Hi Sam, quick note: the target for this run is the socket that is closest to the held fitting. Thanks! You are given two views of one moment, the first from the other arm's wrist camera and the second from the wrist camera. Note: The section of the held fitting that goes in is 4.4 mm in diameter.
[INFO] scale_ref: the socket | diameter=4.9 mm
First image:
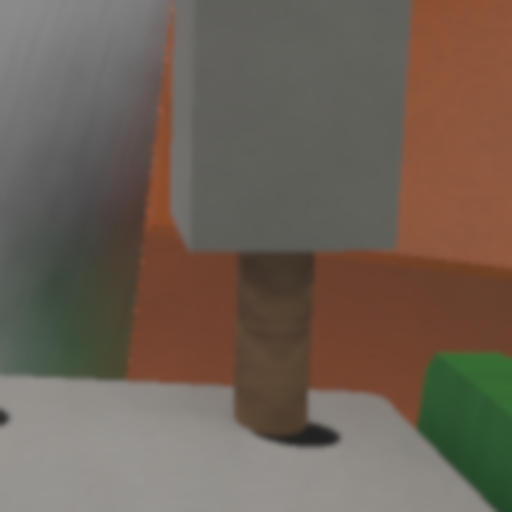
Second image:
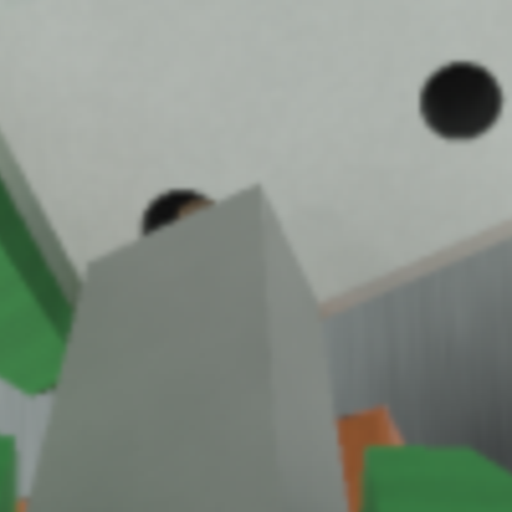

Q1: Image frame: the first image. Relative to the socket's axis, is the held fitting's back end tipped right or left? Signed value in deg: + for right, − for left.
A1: -1

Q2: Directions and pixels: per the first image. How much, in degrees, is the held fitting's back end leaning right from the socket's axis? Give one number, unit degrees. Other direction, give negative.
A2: -1

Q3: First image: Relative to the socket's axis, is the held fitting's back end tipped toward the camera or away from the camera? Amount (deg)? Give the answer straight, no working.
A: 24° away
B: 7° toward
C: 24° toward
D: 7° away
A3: B
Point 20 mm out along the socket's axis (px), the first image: (315, 110)
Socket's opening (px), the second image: (181, 227)
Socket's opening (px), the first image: (294, 432)

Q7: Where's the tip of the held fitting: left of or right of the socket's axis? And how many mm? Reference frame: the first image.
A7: Left, 1 mm

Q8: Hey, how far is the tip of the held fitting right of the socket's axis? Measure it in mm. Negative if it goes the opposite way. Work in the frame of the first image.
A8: -1
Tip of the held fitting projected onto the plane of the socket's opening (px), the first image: (269, 426)
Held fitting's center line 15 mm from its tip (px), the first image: (278, 189)

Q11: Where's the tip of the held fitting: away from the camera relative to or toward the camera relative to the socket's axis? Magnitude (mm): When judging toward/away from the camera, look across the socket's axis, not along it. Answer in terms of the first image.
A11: 0 mm
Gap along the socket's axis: 0 mm
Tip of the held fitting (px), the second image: (205, 231)
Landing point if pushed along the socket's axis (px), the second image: (205, 229)
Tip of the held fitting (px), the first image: (269, 420)
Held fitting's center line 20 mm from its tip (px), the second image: (201, 316)
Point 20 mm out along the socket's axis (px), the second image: (176, 353)

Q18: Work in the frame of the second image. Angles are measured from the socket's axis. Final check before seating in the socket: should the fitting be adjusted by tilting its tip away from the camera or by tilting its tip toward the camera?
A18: It should be adjusted by tilting its tip 7° toward the camera.

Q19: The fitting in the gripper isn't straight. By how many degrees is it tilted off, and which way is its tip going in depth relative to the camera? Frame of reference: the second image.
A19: 7°, tip away from the camera

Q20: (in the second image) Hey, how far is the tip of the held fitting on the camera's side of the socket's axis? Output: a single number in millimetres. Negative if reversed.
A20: 0
